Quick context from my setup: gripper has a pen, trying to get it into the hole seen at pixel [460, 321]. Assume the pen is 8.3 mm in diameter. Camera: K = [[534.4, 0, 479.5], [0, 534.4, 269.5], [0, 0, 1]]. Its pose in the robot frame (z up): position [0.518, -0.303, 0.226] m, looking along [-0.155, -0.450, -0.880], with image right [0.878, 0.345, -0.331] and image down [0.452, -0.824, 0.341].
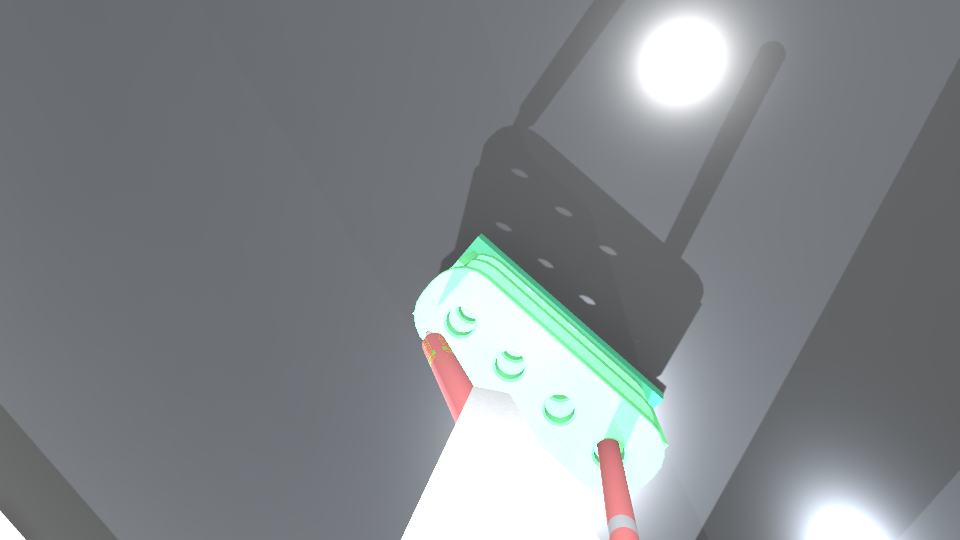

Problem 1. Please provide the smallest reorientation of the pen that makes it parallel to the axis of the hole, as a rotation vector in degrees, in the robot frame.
[8, -21, 5]

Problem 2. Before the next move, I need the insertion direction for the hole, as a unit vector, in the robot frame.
[-0.08, -0.27, -0.96]

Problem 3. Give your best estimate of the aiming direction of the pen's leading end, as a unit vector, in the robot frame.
[-0.44, -0.37, -0.82]

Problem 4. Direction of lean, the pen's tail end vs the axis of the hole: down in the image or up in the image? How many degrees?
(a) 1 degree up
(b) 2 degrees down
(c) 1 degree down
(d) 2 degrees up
b

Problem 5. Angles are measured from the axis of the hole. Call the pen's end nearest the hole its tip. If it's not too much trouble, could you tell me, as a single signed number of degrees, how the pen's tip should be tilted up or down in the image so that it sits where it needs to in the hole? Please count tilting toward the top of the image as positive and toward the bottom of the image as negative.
-2°

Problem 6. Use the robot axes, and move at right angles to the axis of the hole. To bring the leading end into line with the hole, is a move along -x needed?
no

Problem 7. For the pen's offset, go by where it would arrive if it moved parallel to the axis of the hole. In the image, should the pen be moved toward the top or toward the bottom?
Top

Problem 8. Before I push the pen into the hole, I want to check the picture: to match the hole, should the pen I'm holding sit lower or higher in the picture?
higher

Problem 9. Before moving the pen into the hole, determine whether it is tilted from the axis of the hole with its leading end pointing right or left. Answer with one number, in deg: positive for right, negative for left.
-23

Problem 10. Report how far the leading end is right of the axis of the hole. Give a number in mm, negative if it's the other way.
-11.1

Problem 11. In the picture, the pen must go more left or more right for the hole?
More right

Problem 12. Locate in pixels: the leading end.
(427, 331)

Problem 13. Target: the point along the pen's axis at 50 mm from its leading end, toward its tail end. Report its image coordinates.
(453, 381)

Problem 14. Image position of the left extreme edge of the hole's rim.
(445, 321)

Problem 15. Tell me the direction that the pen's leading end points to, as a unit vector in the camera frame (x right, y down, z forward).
[-0.24, -0.17, 0.96]

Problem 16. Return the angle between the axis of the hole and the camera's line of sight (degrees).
17 degrees

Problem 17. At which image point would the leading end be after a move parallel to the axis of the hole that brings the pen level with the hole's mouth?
(431, 327)
